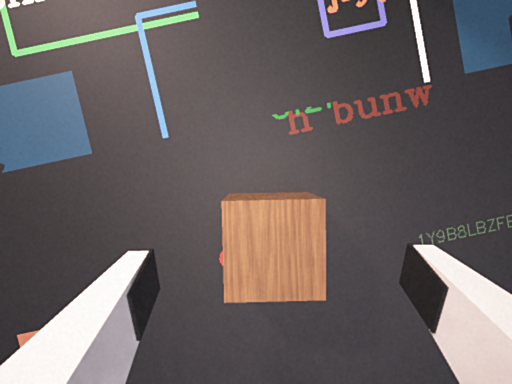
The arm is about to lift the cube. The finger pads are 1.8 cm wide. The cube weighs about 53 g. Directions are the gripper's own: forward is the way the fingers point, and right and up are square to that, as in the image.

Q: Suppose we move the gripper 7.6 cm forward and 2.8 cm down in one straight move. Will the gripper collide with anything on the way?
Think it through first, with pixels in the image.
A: Path of the gripper's tip: (280, 266) to (268, 227)
Height above the table: 6.5 cm to -1.6 cm
After 6.3 cm, a finger hits the table at (348, 244).
Answer: Yes
